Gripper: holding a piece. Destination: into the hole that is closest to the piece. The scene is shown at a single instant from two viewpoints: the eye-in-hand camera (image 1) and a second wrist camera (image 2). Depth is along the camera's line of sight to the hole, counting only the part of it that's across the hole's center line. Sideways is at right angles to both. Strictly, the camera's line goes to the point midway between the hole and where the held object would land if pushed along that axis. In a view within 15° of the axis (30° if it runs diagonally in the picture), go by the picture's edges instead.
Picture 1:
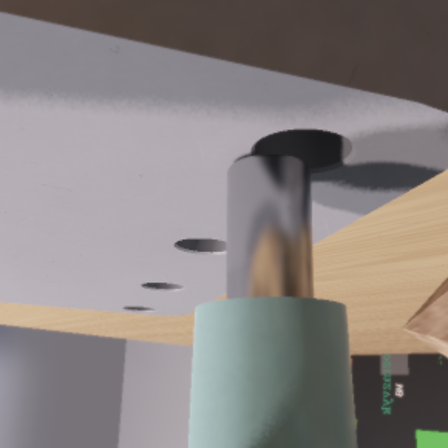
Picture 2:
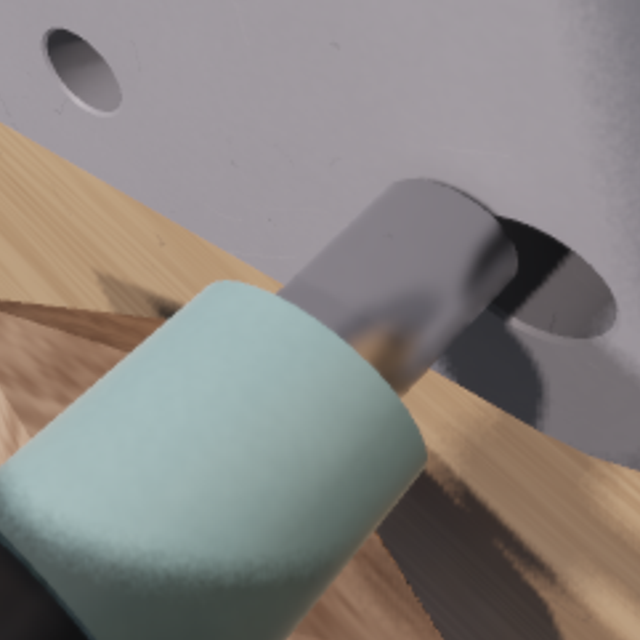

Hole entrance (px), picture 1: [302, 153]
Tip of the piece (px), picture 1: [268, 170]
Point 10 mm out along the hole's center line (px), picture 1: [300, 250]
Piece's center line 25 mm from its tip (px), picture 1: [271, 408]
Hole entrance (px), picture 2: [525, 280]
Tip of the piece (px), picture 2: [447, 229]
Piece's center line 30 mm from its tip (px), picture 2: [142, 542]
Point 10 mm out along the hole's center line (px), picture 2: [429, 377]
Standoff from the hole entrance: 0.4 mm
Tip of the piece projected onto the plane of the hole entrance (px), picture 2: [451, 226]
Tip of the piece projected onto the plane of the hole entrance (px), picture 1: [268, 167]
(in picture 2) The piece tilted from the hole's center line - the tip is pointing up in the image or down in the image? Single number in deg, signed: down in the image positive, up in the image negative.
-1
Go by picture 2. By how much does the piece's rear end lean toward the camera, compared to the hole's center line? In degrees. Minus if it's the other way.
-2
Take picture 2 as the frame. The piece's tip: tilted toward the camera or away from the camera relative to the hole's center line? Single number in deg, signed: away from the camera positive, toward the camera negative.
-2
